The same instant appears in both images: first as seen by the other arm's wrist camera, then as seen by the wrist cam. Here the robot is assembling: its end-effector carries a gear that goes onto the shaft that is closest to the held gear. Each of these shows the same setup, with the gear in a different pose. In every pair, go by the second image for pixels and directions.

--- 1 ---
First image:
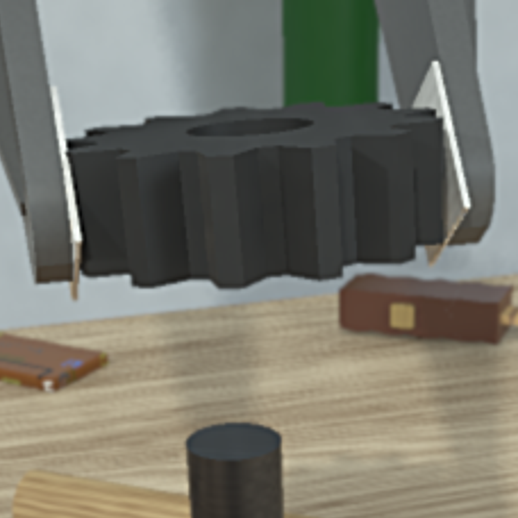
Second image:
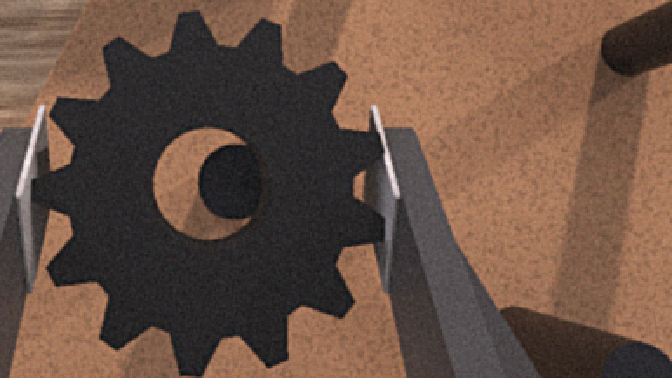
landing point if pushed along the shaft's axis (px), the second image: x=207, y=188

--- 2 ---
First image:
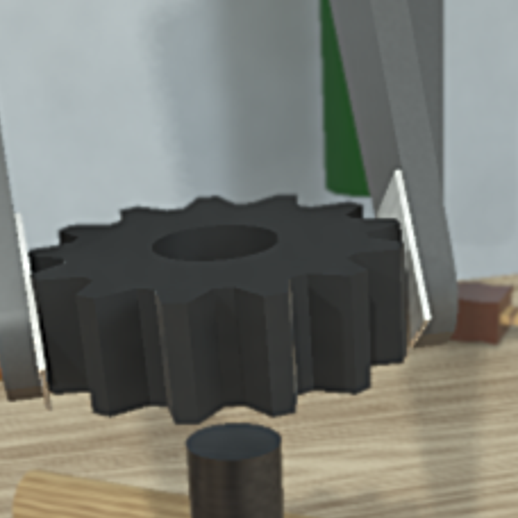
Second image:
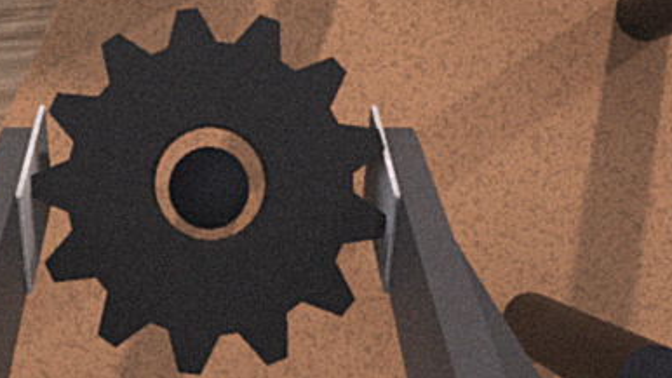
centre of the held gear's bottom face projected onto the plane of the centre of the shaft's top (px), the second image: x=212, y=182

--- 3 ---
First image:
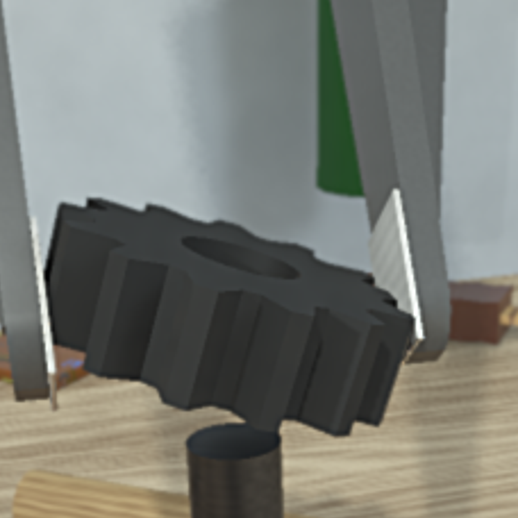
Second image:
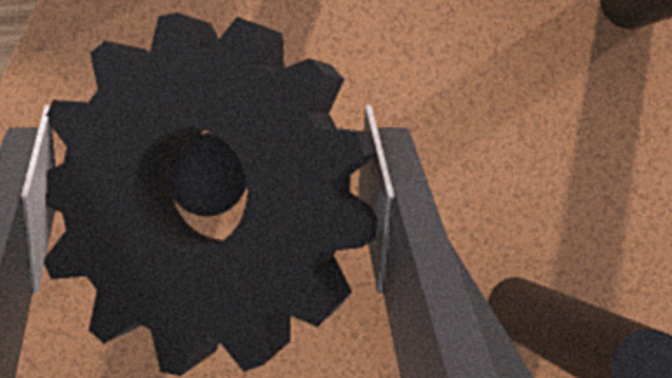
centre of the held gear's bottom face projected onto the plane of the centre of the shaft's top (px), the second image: x=221, y=181

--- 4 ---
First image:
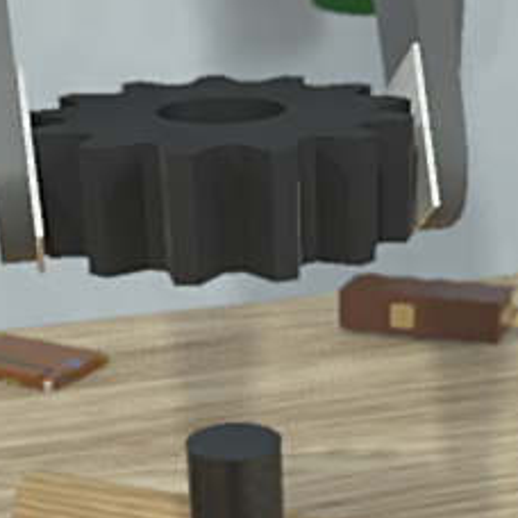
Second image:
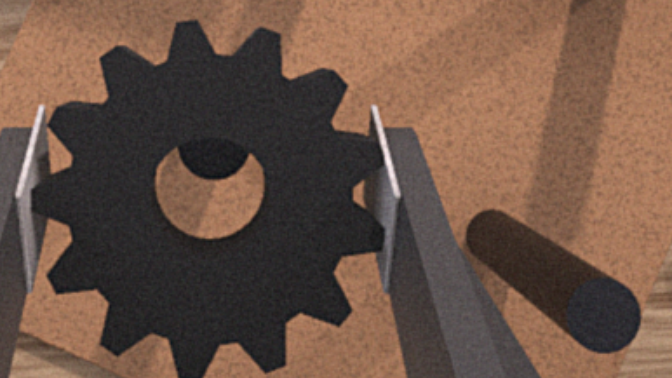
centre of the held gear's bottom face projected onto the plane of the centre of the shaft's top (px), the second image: x=209, y=158

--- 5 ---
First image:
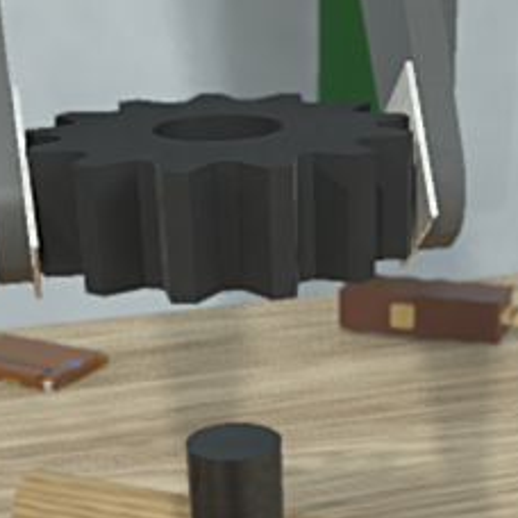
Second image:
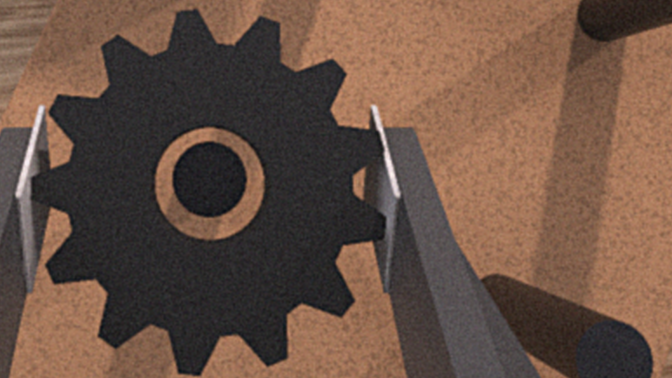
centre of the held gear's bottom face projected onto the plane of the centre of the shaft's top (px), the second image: x=209, y=179
